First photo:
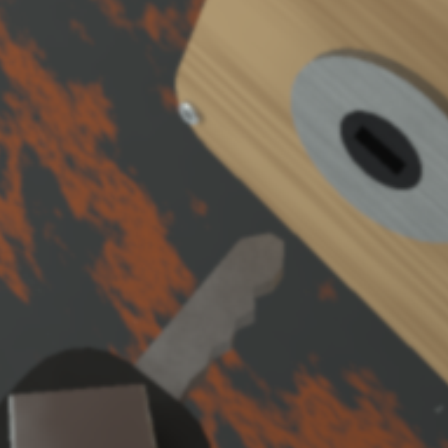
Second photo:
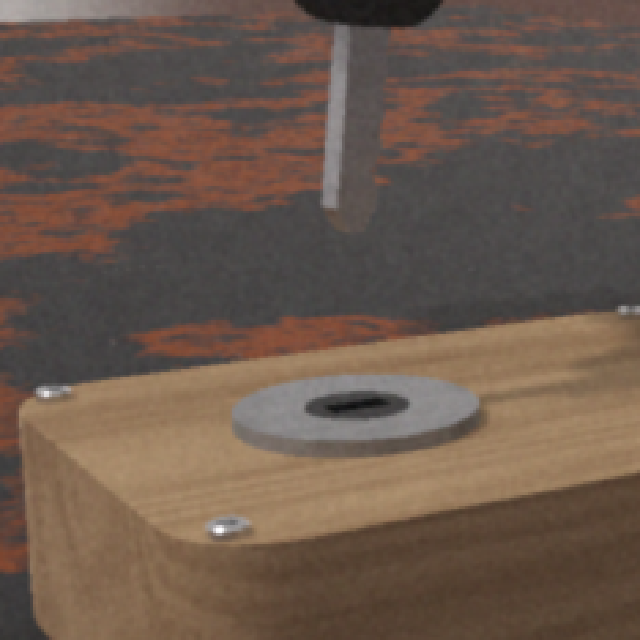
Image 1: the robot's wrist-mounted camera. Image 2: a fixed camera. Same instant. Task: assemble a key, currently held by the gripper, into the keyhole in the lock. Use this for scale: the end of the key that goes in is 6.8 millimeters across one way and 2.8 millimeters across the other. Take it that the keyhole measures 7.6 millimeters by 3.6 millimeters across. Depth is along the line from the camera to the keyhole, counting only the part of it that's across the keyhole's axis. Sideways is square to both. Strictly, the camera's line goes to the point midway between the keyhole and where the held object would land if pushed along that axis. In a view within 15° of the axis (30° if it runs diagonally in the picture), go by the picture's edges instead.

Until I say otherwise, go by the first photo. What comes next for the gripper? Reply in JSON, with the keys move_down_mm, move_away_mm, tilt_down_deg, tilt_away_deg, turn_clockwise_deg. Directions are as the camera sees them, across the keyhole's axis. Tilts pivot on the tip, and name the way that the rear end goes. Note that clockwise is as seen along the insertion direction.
{"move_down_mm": 0.2, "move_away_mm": 0.2, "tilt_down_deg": -6, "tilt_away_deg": 0, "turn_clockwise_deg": 17}
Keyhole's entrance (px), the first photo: (379, 150)
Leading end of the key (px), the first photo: (276, 243)
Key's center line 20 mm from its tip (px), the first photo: (182, 359)
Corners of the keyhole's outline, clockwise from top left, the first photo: (362, 124), (407, 164), (397, 176), (353, 136)
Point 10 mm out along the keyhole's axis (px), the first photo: (335, 191)
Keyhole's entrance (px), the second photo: (357, 405)
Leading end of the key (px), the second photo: (349, 231)
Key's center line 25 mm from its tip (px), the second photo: (364, 24)
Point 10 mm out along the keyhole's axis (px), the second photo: (354, 327)
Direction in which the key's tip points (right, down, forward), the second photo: [-0.12, 0.98, 0.17]
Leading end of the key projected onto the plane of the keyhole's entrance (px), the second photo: (354, 405)
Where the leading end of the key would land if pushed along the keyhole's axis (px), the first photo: (379, 148)

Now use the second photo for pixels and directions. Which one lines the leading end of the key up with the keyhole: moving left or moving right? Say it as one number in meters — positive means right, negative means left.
0.0003

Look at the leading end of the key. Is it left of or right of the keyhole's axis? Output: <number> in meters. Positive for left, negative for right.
0.0003
